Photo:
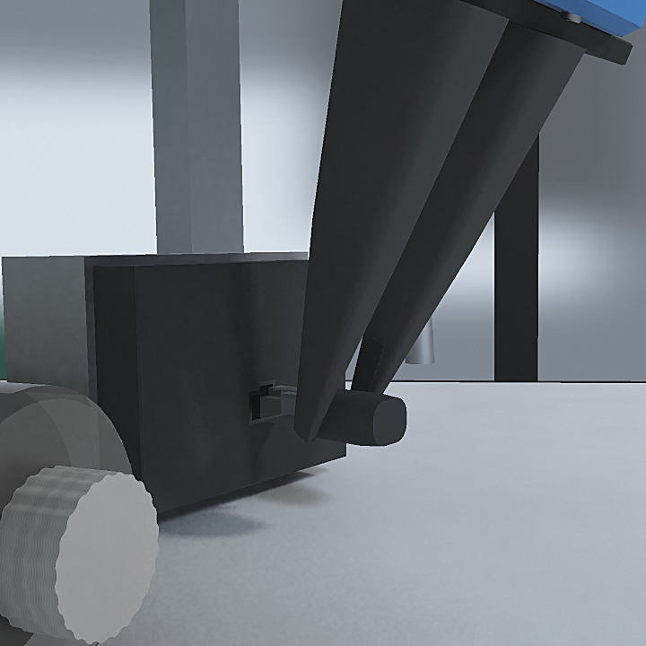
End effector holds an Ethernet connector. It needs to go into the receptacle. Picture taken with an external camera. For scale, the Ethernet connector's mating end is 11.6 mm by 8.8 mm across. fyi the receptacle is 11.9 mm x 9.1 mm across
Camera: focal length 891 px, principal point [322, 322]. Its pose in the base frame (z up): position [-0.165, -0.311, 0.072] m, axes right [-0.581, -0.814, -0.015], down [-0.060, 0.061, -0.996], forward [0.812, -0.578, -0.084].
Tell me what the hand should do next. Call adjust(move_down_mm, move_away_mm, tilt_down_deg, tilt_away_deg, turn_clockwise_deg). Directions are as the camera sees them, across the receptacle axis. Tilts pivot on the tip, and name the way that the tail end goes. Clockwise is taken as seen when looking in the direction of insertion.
adjust(0.0, 0.0, 0, 0, 0)
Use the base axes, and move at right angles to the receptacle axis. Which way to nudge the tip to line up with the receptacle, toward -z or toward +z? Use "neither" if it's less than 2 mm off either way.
neither
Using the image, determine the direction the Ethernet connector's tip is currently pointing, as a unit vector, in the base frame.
[0.97, 0.26, 0.00]
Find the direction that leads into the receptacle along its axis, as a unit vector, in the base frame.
[0.97, 0.26, 0.00]
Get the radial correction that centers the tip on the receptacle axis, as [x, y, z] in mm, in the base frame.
[0.0, 0.0, 0.0]
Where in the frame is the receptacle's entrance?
[266, 404]
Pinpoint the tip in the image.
[273, 405]
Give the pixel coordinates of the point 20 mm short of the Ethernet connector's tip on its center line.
[329, 413]
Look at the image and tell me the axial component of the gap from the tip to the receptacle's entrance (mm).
2.8
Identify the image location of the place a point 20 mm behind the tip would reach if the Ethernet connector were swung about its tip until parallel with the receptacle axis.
[329, 413]
